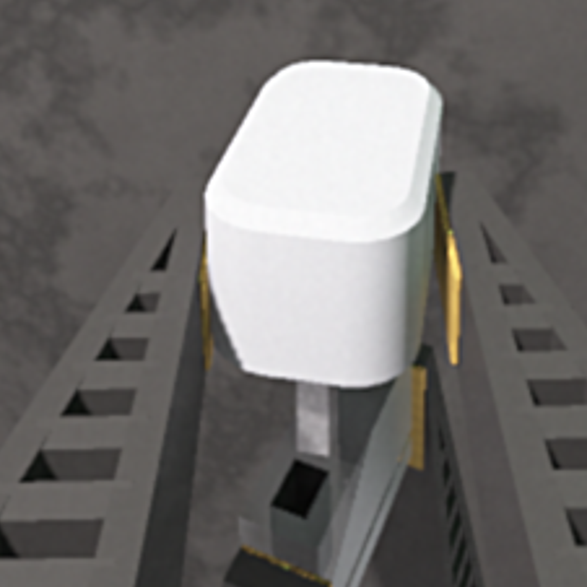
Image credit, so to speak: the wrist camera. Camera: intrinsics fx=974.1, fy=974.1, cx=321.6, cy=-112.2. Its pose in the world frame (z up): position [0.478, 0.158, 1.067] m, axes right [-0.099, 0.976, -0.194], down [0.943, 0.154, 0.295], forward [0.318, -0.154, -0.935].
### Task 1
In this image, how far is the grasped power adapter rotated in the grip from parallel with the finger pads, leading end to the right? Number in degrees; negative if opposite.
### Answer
-1

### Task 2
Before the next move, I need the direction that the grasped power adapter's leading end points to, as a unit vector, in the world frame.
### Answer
[0.99, 0.11, 0.06]

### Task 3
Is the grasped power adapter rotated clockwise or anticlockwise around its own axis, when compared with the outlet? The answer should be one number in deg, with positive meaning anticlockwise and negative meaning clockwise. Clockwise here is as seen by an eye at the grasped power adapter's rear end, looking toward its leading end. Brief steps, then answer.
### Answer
Across its leading end, its midline runs from (319, 373) to (347, 377)
Matched to the outlet, that would run from (320, 371) to (346, 380)
So it's rolled about 13° anticlockwise
Final answer: 13

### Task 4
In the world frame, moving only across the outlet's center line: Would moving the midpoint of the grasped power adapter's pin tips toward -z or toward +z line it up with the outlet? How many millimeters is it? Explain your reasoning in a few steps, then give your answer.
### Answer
Move to the right ≈ -0.2 mm, along [-0.13, 0.97, -0.21]
Move away from the viewer ≈ -0.2 mm, along [0.00, -0.21, -0.98]
z: -0.2 × -0.21 + -0.2 × -0.98 = 0.2 mm
Final answer: +z, 0.2 mm

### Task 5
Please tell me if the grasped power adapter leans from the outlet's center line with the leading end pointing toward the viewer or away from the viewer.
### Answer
toward

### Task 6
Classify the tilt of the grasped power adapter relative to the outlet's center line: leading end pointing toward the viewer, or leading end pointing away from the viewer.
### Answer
toward

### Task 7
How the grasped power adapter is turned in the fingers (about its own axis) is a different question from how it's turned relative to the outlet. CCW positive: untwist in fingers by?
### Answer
+11°

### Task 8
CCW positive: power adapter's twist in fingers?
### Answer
-11°

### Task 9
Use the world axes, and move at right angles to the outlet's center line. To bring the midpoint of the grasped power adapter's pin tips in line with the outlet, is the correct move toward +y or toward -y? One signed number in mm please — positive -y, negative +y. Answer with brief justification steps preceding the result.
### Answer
Move to the right ≈ -0.2 mm, along [-0.13, 0.97, -0.21]
Move away from the viewer ≈ -0.2 mm, along [0.00, -0.21, -0.98]
y: -0.2 × 0.97 + -0.2 × -0.21 = -0.2 mm
Final answer: 0.2

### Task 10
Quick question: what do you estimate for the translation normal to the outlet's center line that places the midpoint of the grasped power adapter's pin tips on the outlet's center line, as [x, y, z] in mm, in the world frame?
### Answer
[0.0, -0.2, 0.2]

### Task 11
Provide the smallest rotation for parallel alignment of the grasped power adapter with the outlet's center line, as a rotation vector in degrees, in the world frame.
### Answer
[-1, 5, 1]
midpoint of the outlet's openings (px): (333, 422)
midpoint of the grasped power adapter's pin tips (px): (333, 375)
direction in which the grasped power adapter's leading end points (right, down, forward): [0.00, 0.97, 0.24]
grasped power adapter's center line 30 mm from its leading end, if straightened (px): (327, 193)
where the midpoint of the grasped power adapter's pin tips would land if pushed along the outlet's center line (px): (334, 421)
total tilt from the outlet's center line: 5 deg
